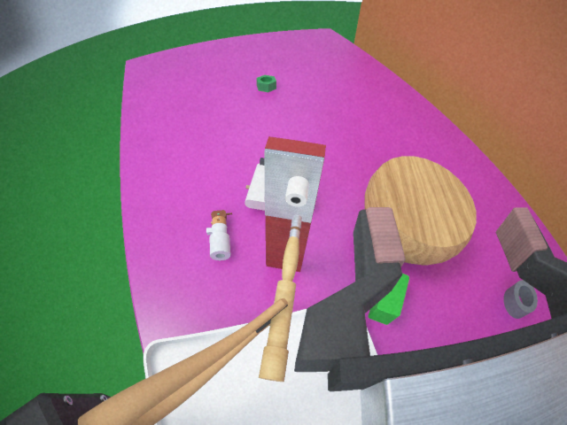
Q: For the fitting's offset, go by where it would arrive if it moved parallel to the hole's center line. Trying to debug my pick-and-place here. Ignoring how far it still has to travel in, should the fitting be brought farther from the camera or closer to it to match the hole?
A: Closer

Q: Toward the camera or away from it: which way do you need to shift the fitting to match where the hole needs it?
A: Toward

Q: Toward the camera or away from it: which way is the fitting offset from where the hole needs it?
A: Away

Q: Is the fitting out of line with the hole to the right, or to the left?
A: right
